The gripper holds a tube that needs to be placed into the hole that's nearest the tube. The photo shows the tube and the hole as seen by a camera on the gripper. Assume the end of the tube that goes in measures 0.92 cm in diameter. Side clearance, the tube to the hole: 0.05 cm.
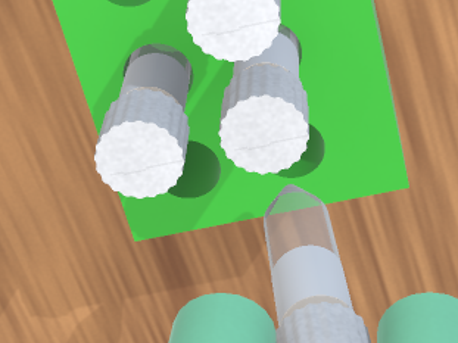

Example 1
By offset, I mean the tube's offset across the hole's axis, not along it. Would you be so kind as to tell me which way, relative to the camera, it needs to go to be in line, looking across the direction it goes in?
Toward the camera
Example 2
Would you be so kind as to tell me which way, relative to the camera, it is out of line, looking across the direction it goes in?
Away from the camera
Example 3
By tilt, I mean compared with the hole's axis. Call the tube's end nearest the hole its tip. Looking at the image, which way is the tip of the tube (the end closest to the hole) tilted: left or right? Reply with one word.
left
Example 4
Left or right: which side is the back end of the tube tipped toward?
Right
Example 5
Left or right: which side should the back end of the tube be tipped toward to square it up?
Left
